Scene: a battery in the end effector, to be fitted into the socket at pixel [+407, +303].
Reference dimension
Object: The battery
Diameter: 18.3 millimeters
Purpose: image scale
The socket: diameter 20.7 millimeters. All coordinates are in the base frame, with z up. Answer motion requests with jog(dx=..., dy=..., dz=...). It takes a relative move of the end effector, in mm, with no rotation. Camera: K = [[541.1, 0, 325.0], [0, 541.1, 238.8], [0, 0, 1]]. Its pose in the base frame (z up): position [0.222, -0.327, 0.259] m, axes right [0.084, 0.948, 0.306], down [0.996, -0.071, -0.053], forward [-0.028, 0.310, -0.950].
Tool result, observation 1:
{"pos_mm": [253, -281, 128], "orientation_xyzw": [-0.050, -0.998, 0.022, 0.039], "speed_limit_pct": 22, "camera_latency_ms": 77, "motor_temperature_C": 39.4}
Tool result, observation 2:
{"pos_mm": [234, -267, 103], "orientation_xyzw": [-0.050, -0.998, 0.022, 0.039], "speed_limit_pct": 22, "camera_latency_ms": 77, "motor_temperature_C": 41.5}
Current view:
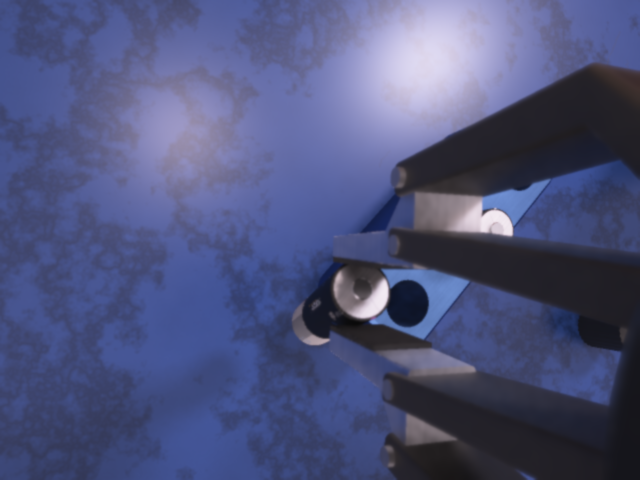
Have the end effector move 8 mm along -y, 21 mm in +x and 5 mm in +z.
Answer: jog(dx=21, dy=-8, dz=5)

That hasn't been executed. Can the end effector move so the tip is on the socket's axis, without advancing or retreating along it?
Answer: jog(dx=-3, dy=44, dz=0)

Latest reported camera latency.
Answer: 77 ms
